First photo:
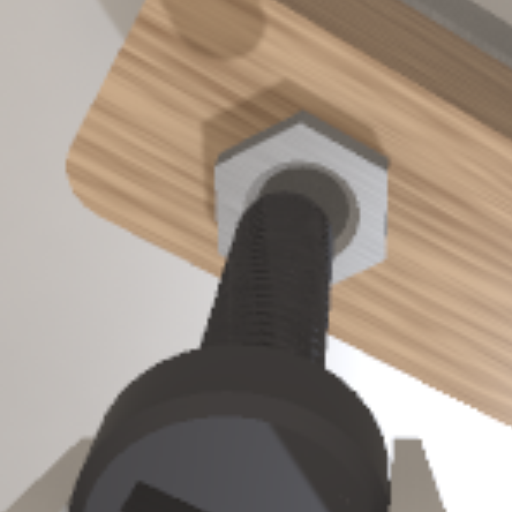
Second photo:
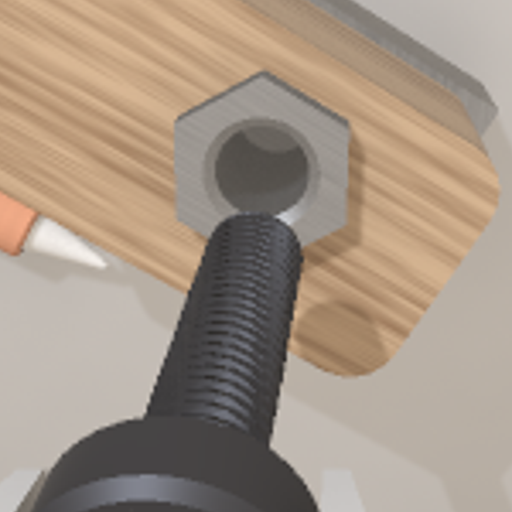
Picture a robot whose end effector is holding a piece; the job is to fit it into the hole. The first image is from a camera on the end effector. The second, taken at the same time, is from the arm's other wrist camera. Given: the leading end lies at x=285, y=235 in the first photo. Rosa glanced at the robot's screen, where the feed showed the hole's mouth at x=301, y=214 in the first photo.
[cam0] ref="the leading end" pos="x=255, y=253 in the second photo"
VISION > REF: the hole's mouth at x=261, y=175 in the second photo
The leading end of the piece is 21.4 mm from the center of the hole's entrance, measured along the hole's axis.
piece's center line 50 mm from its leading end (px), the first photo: x=256, y=393
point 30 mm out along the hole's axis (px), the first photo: x=283, y=298
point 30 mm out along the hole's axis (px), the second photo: x=247, y=232
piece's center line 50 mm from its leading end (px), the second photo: x=205, y=439
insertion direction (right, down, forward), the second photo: [0.00, -0.36, 0.93]
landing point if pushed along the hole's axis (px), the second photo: x=264, y=210
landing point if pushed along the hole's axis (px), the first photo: x=298, y=180
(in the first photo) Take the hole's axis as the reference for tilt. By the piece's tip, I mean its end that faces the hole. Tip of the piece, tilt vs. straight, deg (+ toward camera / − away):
-6°
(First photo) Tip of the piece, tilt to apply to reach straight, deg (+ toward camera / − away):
6°
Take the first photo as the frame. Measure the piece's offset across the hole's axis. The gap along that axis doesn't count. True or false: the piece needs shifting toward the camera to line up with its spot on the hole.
False
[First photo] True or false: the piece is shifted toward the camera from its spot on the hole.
True
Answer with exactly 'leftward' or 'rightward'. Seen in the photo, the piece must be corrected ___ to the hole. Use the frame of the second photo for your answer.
leftward
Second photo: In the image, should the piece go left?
Yes
